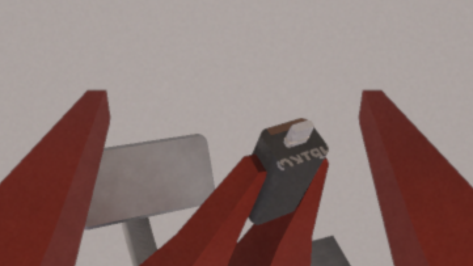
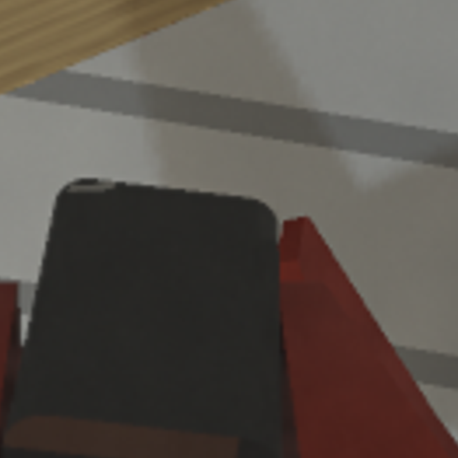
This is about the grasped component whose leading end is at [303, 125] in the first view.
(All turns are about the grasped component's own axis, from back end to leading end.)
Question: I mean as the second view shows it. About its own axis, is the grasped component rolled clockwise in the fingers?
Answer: Yes

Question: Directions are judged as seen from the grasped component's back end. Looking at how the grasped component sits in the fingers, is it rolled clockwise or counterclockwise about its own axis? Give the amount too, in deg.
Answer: 6° clockwise
